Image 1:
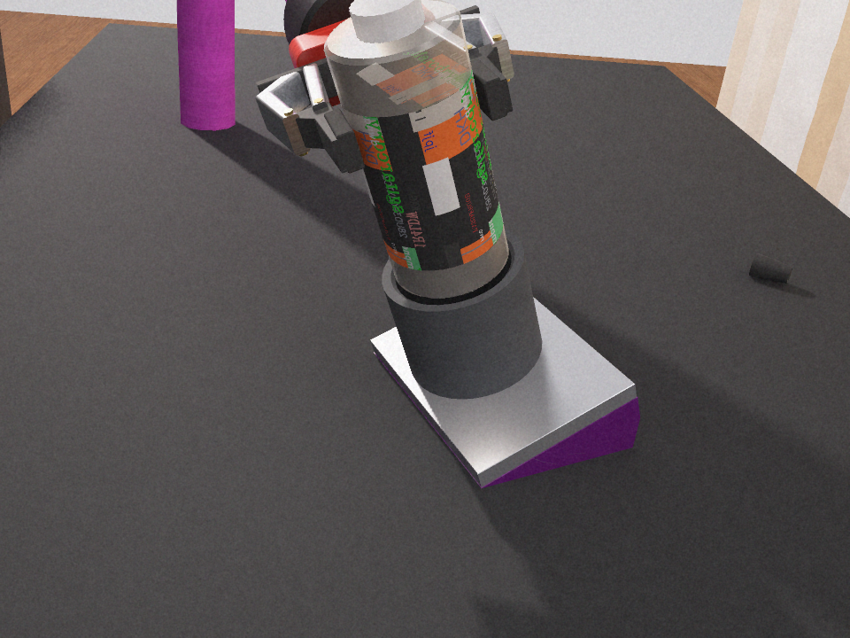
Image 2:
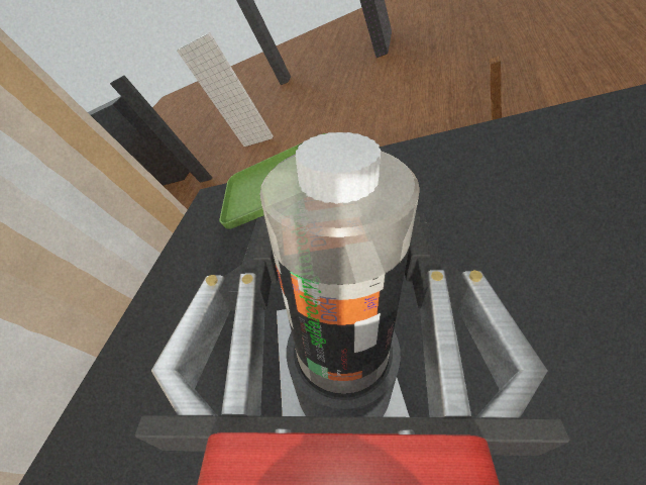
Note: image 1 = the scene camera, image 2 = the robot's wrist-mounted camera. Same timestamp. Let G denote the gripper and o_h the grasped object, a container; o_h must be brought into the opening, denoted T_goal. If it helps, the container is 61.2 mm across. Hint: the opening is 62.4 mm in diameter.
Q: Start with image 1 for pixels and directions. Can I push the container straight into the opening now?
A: Yes. It's lined up and straight, so slide it straight in.
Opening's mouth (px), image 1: (452, 264)
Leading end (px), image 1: (451, 262)
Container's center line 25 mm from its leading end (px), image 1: (441, 223)
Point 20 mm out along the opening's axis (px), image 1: (443, 233)
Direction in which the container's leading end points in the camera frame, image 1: [0.22, 0.74, 0.63]
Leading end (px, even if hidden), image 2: (342, 347)
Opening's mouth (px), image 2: (342, 347)
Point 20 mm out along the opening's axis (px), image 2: (342, 332)
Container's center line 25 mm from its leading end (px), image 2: (341, 327)
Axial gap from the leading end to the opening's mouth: 0.1 cm
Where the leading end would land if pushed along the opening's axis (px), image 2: (342, 348)
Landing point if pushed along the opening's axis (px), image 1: (452, 263)

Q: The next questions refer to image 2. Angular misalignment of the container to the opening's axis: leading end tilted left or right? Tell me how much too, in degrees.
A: 0 degrees
